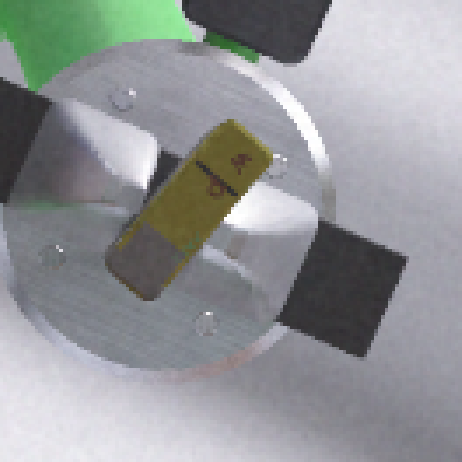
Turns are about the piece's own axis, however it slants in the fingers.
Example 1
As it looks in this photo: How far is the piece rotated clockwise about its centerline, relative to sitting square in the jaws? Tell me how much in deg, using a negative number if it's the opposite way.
17
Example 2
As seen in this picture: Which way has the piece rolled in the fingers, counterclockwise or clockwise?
clockwise
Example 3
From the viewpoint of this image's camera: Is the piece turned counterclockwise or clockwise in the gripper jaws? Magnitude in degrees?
clockwise, 17 degrees
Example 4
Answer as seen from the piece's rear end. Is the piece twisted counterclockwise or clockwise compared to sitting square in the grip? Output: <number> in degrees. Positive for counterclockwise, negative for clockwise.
17
